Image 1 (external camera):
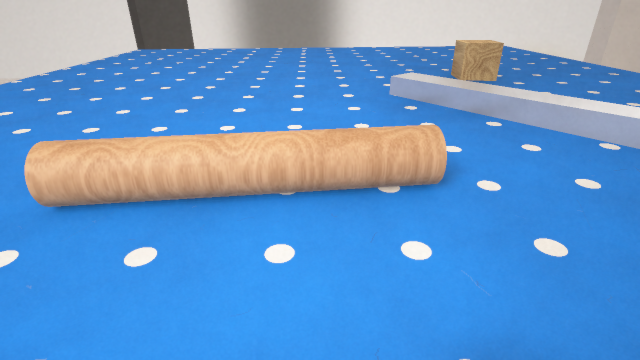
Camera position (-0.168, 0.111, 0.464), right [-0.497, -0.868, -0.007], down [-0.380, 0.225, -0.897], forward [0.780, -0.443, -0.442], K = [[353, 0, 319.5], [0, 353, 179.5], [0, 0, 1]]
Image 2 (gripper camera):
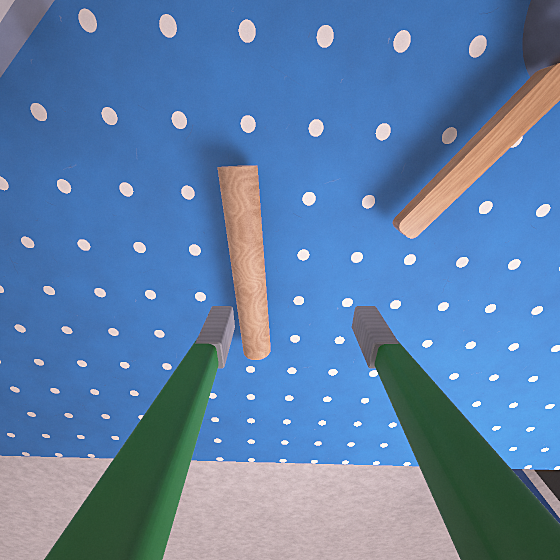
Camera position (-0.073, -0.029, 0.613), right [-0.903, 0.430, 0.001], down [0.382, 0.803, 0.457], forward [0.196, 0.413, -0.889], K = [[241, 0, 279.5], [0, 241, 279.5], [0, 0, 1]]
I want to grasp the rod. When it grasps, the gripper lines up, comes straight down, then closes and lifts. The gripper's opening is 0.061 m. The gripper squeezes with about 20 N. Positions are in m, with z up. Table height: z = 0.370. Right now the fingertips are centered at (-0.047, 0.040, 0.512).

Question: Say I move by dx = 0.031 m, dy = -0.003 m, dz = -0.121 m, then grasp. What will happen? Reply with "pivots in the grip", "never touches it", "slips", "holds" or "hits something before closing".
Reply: holds

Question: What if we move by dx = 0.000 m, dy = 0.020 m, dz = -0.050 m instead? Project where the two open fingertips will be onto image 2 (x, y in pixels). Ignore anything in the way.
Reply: (260, 297) and (343, 297)

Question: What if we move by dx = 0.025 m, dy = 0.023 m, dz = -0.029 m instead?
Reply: (227, 329) and (316, 329)

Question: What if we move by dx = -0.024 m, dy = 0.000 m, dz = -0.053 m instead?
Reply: (276, 259) and (365, 259)

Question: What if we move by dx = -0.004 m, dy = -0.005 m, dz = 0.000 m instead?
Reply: (236, 307) and (357, 307)

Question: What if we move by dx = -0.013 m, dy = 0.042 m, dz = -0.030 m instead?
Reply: (289, 329) and (378, 329)

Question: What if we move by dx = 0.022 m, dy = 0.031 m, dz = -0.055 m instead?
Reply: (241, 315) and (319, 315)

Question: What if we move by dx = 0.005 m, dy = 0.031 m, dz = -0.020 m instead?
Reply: (256, 338) and (351, 338)

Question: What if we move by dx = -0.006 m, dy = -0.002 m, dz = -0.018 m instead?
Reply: (246, 291) and (353, 291)
